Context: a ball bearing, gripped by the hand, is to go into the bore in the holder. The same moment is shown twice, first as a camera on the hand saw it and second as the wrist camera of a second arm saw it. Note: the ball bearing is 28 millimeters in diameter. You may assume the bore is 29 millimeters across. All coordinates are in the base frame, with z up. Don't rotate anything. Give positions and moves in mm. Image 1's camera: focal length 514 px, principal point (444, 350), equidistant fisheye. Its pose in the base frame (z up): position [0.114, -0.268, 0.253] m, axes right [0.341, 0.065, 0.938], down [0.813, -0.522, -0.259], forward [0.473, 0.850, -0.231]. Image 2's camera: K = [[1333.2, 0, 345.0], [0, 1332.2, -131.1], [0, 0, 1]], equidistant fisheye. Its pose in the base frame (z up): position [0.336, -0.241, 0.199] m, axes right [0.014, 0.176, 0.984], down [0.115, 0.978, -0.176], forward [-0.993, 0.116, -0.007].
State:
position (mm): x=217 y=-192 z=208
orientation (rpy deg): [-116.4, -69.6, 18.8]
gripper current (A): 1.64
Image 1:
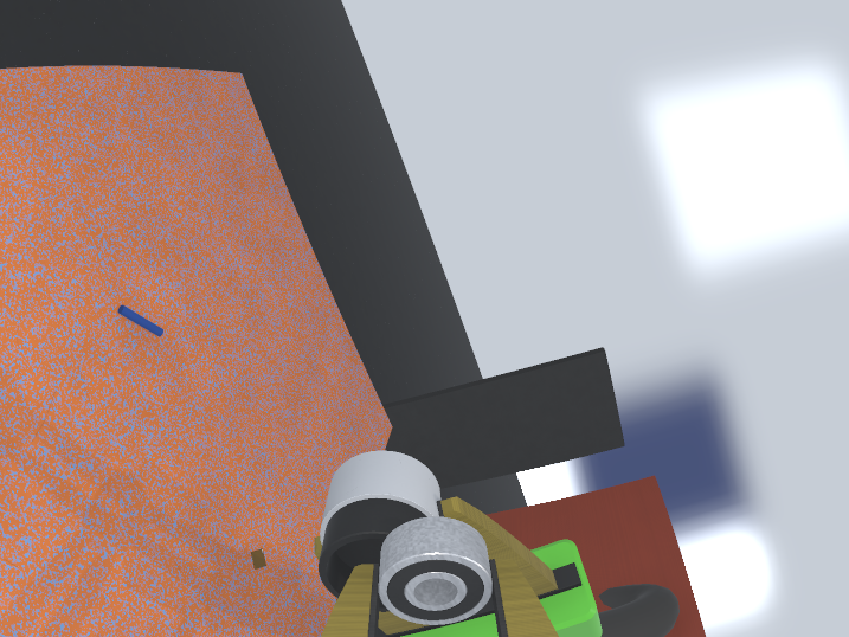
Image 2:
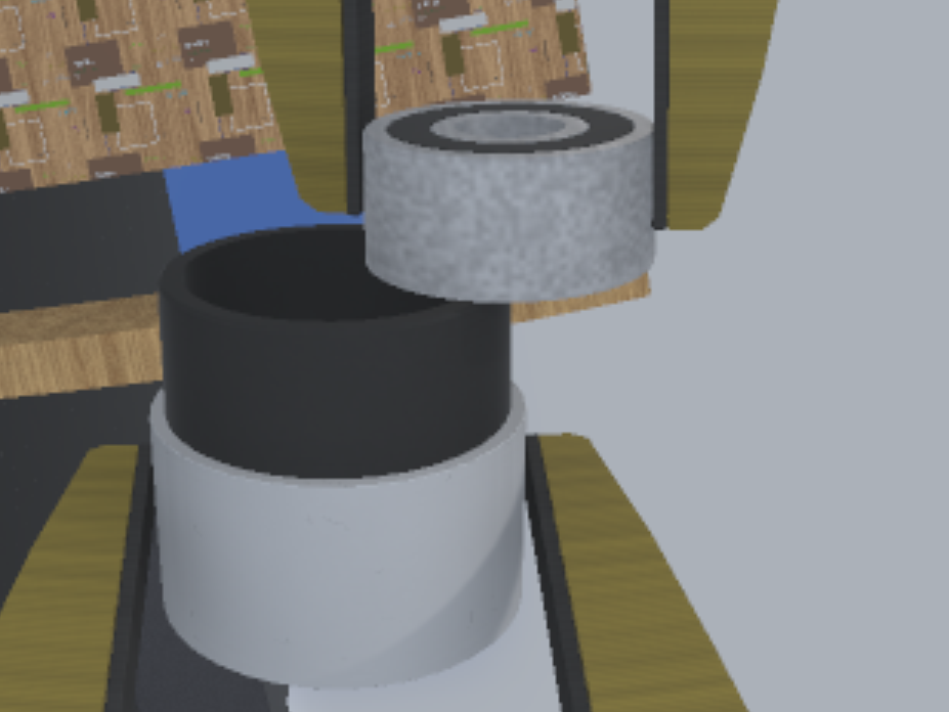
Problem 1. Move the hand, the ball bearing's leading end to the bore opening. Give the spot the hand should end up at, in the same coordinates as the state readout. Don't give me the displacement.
x=219 y=-195 z=191
